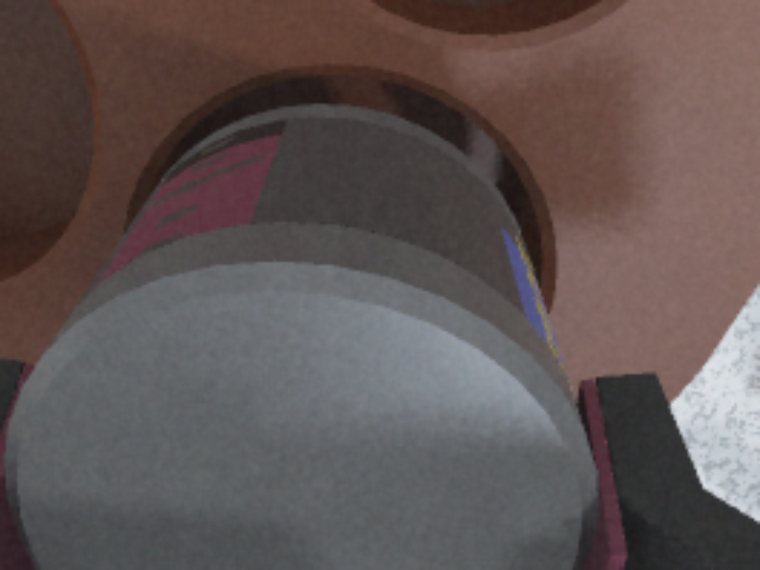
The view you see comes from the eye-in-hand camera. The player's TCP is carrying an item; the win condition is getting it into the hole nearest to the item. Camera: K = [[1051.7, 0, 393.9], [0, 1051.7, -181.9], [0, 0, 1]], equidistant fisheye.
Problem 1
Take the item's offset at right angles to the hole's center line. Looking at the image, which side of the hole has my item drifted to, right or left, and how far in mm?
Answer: Left, 1 mm
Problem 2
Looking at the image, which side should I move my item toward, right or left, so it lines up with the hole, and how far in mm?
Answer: Right, 1 mm
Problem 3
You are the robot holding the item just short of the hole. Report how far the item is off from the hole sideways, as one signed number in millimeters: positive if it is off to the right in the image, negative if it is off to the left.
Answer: -1 mm
